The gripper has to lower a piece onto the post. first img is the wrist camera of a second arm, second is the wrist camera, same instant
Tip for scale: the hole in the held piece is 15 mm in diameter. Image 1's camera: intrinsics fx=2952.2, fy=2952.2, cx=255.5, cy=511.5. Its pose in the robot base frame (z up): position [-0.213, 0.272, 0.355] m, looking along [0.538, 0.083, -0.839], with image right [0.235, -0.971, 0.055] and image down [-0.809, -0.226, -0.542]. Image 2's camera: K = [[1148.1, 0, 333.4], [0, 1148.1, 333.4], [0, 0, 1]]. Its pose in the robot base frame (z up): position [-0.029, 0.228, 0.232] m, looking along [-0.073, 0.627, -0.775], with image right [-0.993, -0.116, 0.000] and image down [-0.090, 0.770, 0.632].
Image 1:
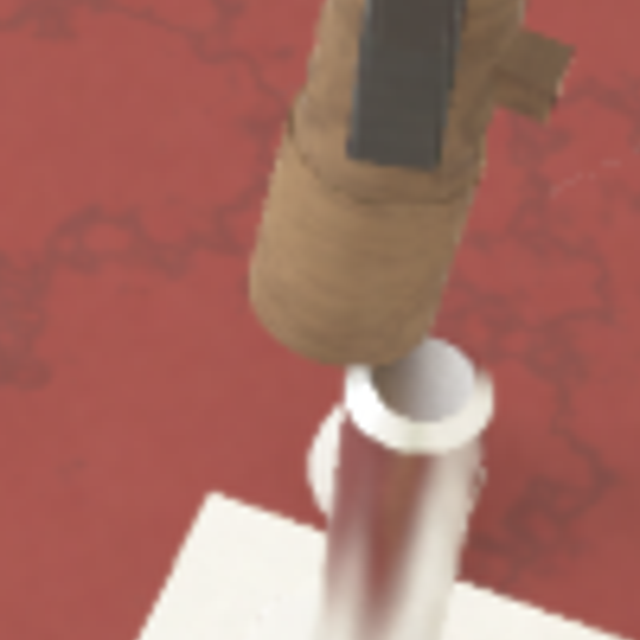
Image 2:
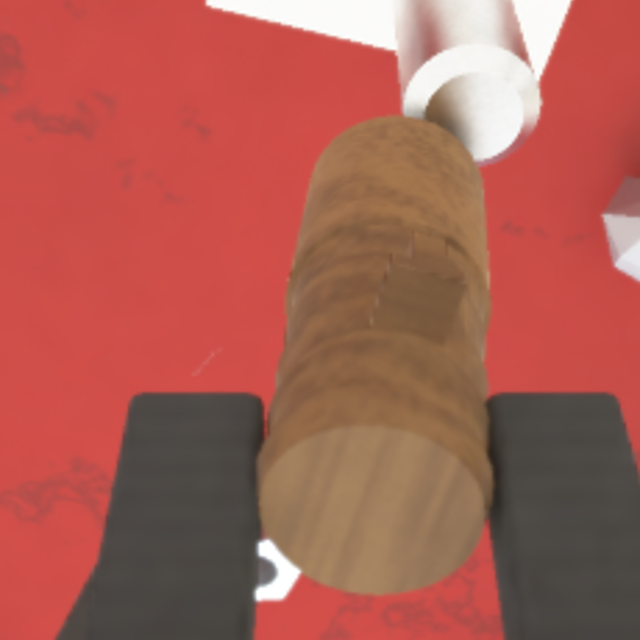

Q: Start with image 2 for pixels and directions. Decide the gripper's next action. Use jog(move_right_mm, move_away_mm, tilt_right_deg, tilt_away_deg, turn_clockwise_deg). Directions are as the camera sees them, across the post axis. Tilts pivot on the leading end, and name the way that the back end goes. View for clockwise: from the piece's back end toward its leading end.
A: jog(8.9, -7.1, 4, 6, 0)
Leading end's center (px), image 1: [341, 296]
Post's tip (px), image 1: [421, 379]
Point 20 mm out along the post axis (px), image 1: [444, 248]
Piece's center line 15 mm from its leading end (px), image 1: [372, 189]
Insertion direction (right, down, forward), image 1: [-0.05, 0.54, 0.84]
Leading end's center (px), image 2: [396, 196]
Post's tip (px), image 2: [473, 117]
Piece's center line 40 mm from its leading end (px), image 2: [377, 434]
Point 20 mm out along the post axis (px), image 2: [495, 228]
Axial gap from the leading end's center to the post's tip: 1 mm
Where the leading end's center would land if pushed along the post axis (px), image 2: [395, 189]
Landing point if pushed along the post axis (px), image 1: [340, 304]
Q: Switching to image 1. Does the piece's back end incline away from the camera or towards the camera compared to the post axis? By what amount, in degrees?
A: Away, 5°
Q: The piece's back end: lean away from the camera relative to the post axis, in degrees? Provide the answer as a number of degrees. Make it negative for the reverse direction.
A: 5
